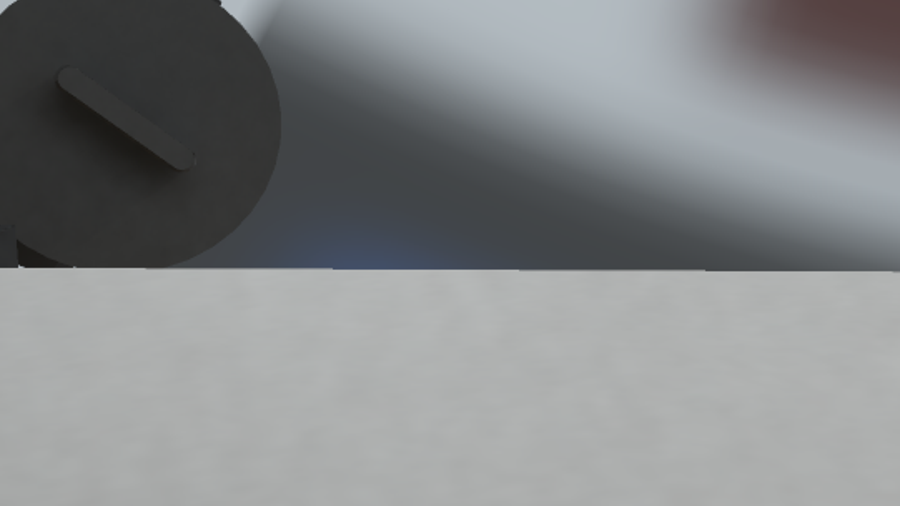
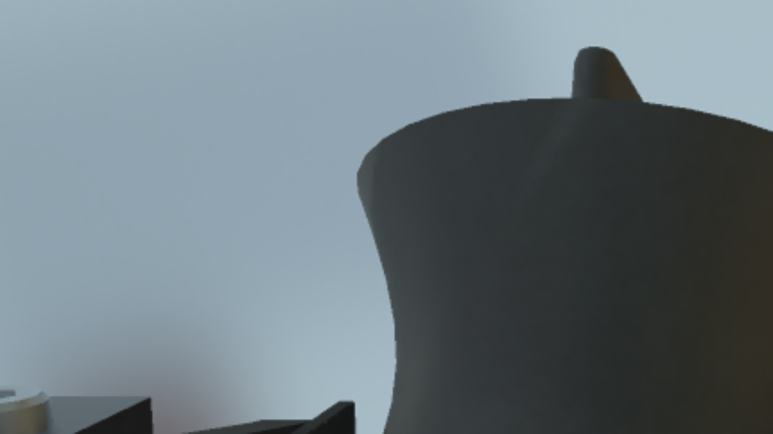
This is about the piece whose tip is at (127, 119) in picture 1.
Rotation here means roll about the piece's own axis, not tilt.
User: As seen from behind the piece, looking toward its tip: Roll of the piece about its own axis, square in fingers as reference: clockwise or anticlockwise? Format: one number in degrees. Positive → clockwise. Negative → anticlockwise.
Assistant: -9
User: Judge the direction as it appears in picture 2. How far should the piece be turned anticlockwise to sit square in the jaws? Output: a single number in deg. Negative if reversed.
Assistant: -9
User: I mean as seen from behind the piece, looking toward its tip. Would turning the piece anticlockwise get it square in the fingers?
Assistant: no
